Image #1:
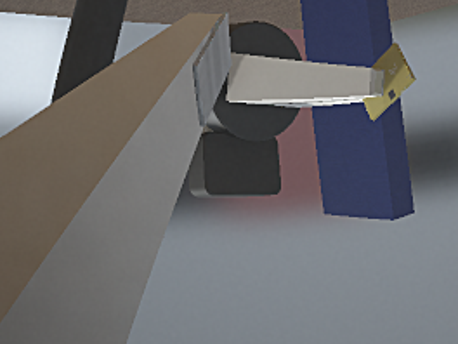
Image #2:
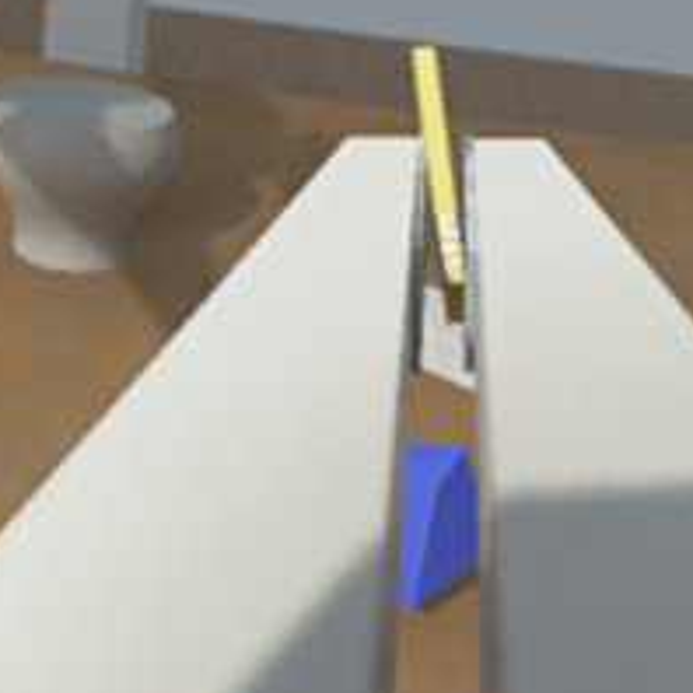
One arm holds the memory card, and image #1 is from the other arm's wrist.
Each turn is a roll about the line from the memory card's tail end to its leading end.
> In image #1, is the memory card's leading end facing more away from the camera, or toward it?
Toward
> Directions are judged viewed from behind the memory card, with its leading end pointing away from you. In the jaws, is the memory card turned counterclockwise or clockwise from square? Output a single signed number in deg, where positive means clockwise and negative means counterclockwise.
-8
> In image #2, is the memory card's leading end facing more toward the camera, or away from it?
Away
